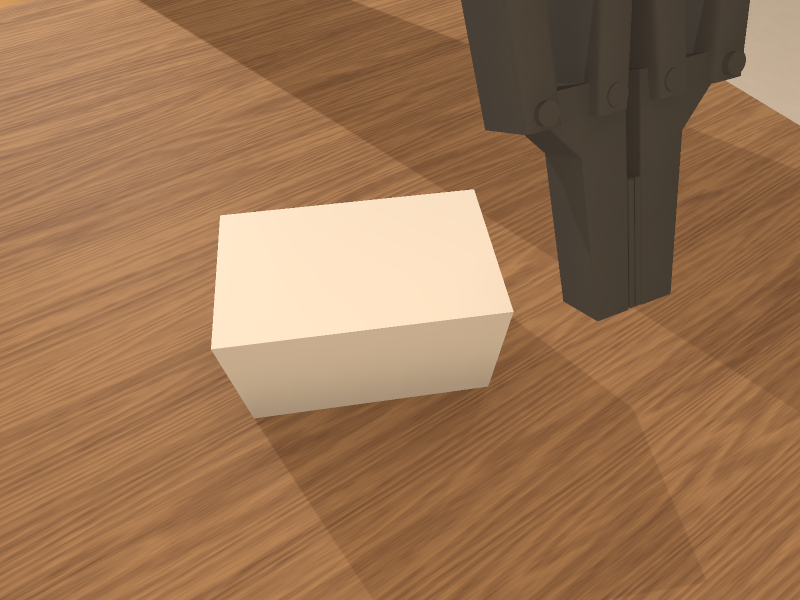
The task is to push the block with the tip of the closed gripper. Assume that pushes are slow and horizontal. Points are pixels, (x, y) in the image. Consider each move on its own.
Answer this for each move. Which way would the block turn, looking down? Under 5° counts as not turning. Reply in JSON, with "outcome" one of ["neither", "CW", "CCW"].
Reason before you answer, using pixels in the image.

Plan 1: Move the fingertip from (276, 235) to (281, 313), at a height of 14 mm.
Center of mass: (361, 306)
Looking along the push, its line passes 31 mm right of the center of mass.
Pushing on the right turns it counterclockwise.
Answer: {"outcome": "CCW"}

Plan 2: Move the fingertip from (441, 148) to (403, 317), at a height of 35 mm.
Center of mass: (361, 306)
Looking along the push, its line passes 17 mm left of the center of mass.
Pushing on the left turns it clockwise.
Answer: {"outcome": "CW"}

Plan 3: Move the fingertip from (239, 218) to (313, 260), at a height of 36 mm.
Center of mass: (361, 306)
Looking along the push, its line passes 1 mm left of the center of mass.
The fingertip meets that side 47° from head-on, so it slides along it, and the force ends up right of the center of mass.
That turns it counterclockwise.
Answer: {"outcome": "CCW"}

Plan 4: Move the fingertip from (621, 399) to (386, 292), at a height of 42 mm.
Center of mass: (361, 306)
The line of the push goes through the center of mass.
The fingertip meets that side 53° from head-on, so it slides along it, and the force ends up right of the center of mass.
That turns it counterclockwise.
Answer: {"outcome": "CCW"}

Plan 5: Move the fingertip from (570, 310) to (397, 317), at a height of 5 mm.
Center of mass: (361, 306)
Looking along the push, its line passes 8 mm right of the center of mass.
Pushing on the right turns it counterclockwise.
Answer: {"outcome": "CCW"}
